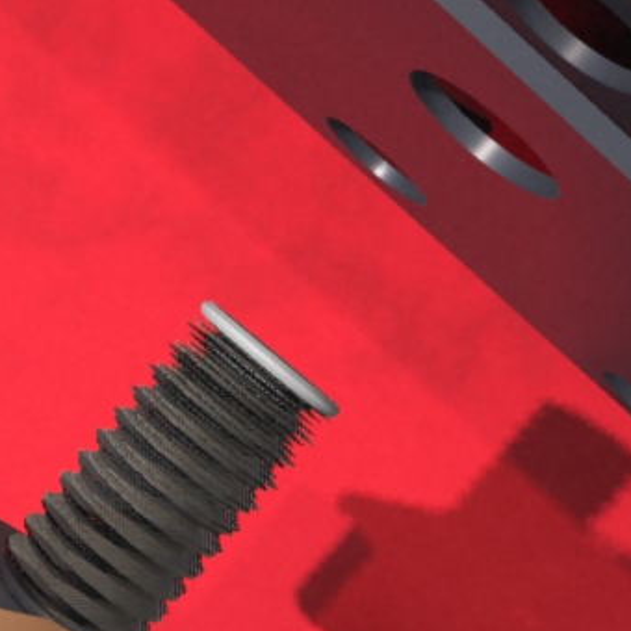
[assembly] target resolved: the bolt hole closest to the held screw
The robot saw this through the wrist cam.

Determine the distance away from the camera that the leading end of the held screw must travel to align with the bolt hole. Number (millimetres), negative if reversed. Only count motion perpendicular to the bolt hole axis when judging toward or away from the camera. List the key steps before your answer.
Tip at [274, 353], bolt hole at [482, 135]
Gap along the axis ≈ 32.7 mm
Pushed straight in, it lands at [483, 122]
Its miss has a component of 10.1 px nearer to the camera
Scale that way ≈ 2.19 px/mm
Offset = 10.1 / 2.19 = 4.6 mm
Answer: 4.6

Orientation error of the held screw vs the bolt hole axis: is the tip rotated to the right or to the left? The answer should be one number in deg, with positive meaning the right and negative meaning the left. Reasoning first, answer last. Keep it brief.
Tip at [274, 353]
30 mm back along its center line: [102, 557]
If it were straight, that would be at [95, 551]
The difference has a component of 8.9 px to the right
At about 8.84 px/mm, that's 8.9 / 8.84 = 1.0 mm
Its back end leans asin(1.0 / 30) = 2° that way, so its tip points to the left
Answer: -2

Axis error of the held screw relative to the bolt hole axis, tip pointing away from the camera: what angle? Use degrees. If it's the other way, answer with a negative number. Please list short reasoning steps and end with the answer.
If it were straight, the held screw would be seen about 91° from end-on
It's seen about 91° from end-on
Its back end leans 91 - 91 = 0°
Answer: 0
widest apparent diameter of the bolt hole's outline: 192 px
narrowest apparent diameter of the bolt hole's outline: 45 px
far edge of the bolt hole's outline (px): [468, 150]
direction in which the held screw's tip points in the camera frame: [0.63, -0.76, -0.15]
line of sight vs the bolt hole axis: 77°
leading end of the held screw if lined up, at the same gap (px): [281, 358]
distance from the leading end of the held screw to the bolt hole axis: 4.7 mm
